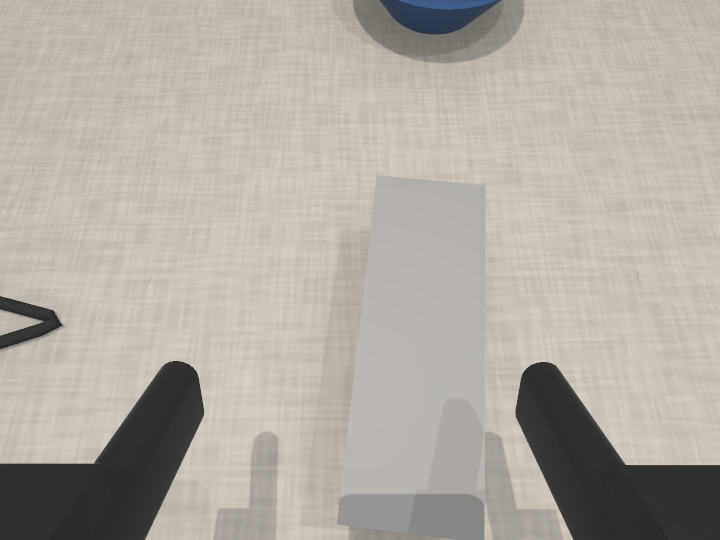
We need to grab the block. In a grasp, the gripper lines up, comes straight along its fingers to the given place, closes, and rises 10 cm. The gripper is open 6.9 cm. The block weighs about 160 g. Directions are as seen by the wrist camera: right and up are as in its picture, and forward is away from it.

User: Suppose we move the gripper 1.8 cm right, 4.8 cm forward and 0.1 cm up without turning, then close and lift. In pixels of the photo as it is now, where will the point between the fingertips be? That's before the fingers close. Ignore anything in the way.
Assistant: (413, 348)

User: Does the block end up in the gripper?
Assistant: Yes.
